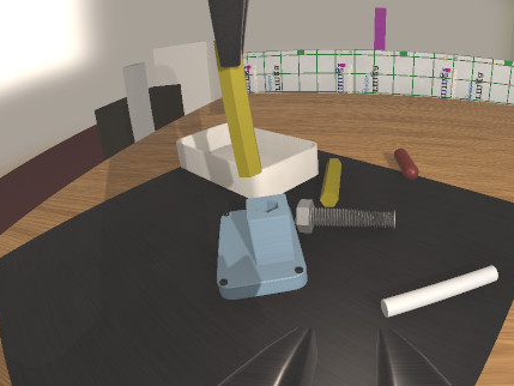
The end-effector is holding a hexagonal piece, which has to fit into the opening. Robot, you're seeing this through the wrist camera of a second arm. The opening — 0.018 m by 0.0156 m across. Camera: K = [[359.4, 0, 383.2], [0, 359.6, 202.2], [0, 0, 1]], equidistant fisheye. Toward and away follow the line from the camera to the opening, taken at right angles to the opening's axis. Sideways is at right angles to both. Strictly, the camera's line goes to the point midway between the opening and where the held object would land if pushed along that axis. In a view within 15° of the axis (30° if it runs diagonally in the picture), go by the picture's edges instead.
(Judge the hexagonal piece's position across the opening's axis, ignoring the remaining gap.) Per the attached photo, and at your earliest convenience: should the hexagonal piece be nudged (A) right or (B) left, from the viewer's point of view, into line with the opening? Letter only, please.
A
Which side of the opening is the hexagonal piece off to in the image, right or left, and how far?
Left, 7.9 mm
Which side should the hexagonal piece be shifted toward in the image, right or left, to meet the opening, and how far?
Right, 7.9 mm
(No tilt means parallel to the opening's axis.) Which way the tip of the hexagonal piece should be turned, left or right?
It should be turned to the left.
